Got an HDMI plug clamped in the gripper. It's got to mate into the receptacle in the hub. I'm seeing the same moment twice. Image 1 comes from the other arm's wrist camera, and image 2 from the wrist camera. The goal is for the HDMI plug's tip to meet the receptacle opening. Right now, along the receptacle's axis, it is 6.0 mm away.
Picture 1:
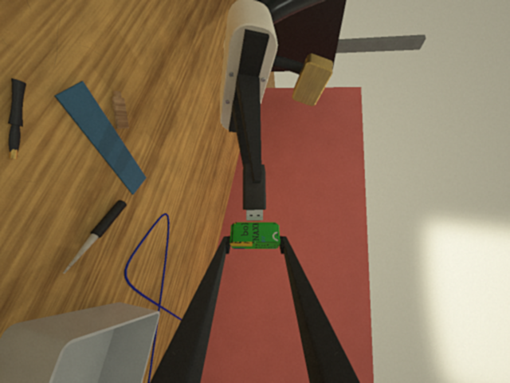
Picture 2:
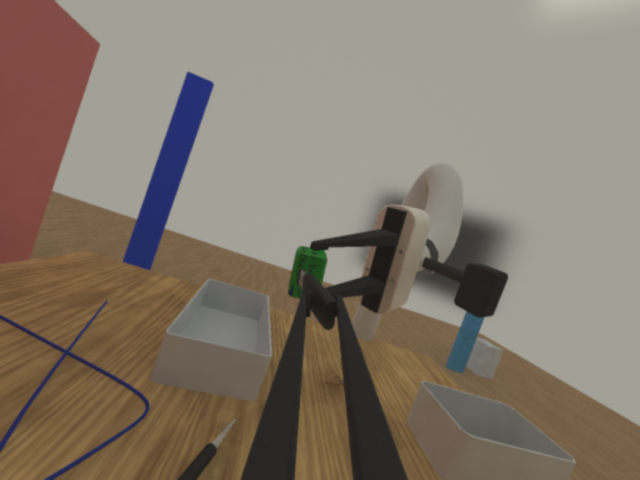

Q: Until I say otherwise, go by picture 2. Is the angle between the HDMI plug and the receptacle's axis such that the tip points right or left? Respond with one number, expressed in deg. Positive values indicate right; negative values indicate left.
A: -22
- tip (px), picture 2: [303, 280]
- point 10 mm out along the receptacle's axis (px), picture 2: [300, 282]
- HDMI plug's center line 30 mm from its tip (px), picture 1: [254, 185]
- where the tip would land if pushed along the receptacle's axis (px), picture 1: [254, 227]
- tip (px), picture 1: [254, 220]

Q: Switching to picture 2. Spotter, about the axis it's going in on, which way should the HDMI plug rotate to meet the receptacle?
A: Clockwise

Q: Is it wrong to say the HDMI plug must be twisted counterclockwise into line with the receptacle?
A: Yes
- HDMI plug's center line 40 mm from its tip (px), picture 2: [324, 308]
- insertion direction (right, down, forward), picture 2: [-0.02, -0.22, 0.97]

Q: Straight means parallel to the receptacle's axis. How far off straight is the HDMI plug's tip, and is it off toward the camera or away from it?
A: 2°, toward the camera

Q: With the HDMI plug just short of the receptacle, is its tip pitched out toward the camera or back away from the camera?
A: Out toward the camera
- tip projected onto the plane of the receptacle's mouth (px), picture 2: [303, 277]
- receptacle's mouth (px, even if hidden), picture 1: [253, 227]
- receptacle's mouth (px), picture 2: [300, 277]

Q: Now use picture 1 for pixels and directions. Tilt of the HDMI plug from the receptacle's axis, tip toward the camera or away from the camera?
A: away

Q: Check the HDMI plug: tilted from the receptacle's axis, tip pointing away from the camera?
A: yes
